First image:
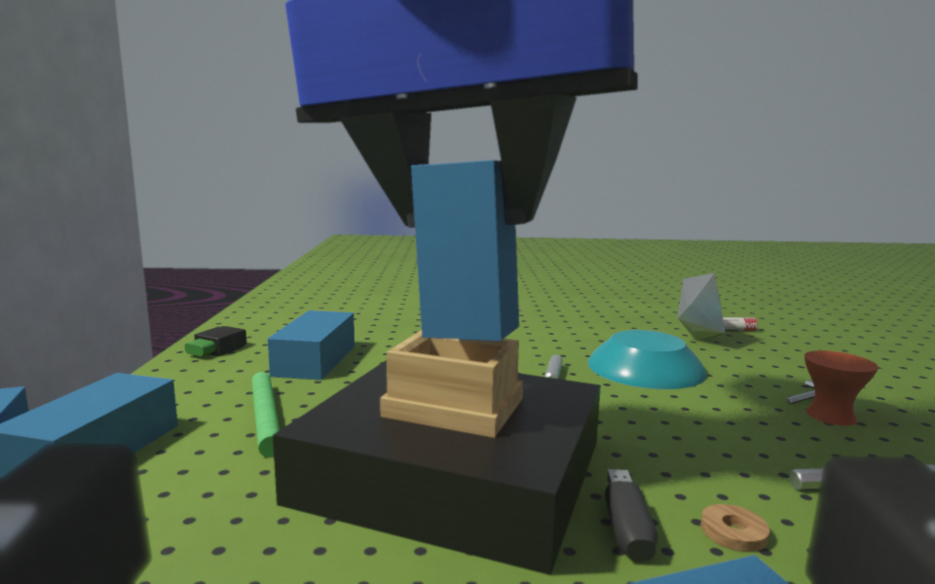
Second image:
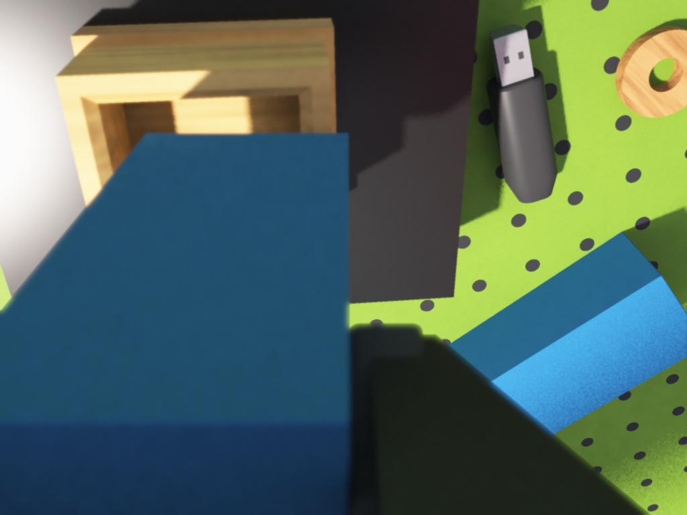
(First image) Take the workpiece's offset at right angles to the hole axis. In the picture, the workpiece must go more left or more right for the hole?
More left
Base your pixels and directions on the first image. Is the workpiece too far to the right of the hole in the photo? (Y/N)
Y
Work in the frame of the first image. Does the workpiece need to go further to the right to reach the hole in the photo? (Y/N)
N
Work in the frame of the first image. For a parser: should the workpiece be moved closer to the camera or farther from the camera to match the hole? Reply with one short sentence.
It should be moved farther from the camera.
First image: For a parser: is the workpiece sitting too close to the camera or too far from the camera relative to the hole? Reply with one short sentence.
It is too close to the camera.
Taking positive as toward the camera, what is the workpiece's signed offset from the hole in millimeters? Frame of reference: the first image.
+5 mm
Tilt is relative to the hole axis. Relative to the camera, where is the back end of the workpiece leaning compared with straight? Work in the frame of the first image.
Away from the camera
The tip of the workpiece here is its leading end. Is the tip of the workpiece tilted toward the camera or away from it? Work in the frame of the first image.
toward
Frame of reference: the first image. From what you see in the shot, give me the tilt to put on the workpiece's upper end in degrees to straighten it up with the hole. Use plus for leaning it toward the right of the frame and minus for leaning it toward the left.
4°
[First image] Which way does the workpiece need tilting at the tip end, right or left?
Left
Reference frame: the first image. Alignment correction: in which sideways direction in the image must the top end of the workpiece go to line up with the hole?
Right
